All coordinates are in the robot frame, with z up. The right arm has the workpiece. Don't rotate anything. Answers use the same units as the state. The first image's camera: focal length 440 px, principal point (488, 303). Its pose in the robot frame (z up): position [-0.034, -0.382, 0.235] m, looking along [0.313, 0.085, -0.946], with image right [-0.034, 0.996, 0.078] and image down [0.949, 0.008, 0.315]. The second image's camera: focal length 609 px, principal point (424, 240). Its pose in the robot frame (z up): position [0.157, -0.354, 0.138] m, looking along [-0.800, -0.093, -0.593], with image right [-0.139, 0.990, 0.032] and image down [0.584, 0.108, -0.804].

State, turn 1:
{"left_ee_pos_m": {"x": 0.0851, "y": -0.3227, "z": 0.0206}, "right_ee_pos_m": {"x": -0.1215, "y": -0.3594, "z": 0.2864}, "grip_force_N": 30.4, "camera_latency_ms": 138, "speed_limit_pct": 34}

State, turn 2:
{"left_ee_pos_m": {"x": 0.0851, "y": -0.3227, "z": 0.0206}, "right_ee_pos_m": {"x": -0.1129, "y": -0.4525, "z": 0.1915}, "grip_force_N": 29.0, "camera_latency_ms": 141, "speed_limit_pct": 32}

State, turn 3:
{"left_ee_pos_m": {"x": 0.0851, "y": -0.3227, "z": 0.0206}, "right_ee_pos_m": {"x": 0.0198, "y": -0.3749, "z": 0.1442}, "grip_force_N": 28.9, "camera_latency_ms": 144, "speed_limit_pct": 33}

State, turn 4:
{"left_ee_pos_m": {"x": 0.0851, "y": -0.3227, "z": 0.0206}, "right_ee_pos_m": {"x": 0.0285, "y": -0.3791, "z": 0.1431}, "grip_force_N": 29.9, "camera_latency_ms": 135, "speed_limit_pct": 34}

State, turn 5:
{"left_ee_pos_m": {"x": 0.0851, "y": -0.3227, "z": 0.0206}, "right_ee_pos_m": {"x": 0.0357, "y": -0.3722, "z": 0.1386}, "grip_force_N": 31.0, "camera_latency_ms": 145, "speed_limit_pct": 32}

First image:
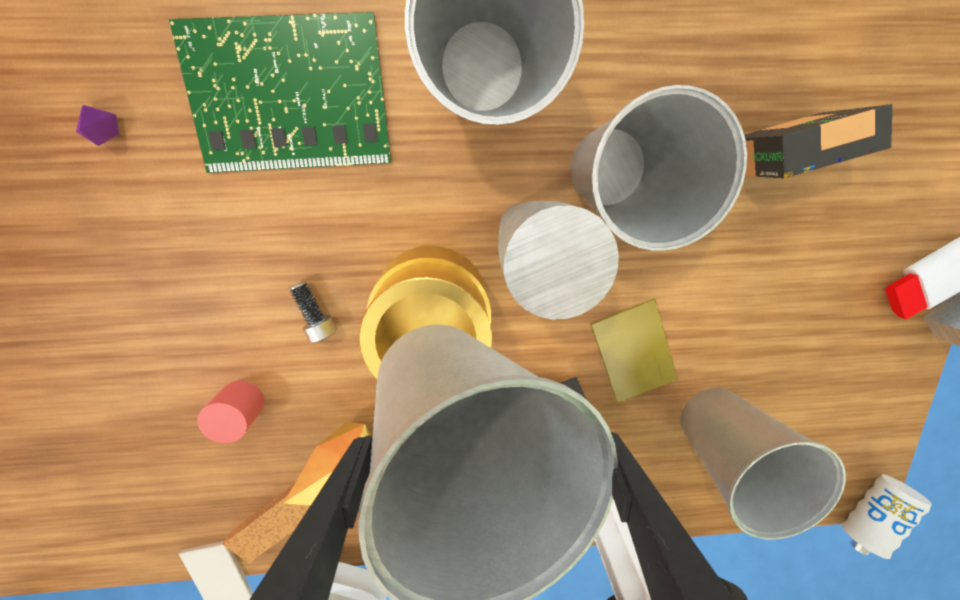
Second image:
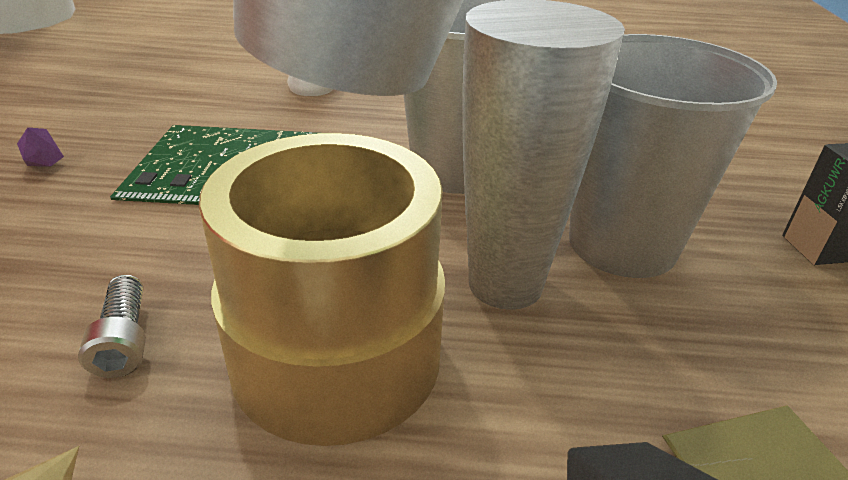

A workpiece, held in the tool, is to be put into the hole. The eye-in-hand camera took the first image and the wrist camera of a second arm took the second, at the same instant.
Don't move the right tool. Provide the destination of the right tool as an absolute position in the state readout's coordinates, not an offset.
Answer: {"x": 0.0357, "y": -0.3722, "z": 0.1386}
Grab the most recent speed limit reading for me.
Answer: 32%
